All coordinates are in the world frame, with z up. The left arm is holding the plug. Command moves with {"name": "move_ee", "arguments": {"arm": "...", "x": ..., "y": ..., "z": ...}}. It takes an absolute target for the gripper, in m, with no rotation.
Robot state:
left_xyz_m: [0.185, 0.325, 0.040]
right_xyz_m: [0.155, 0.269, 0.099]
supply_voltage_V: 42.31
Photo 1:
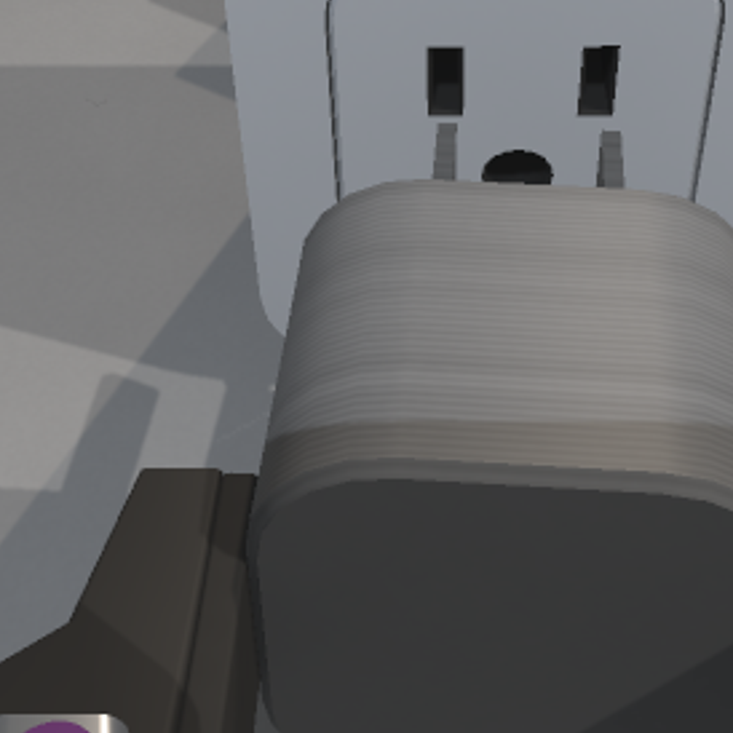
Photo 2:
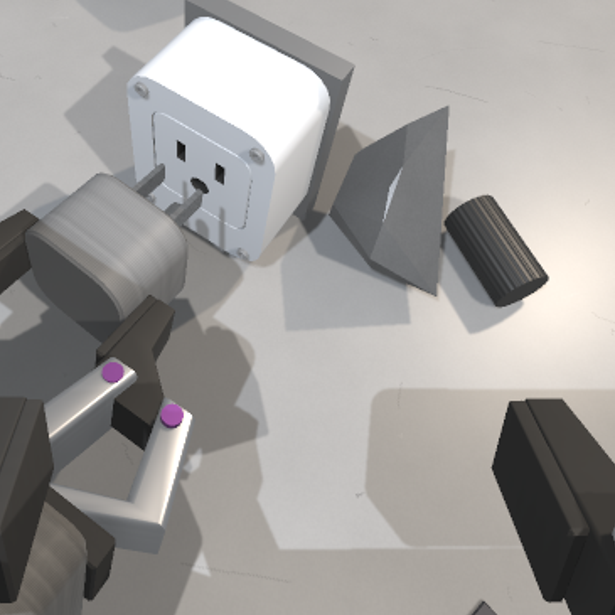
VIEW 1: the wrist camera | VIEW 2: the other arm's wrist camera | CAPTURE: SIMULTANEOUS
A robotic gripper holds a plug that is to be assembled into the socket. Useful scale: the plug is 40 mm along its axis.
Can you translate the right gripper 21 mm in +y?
{"name": "move_ee", "arguments": {"arm": "right", "x": 0.155, "y": 0.290, "z": 0.099}}

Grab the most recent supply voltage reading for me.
42.31 V
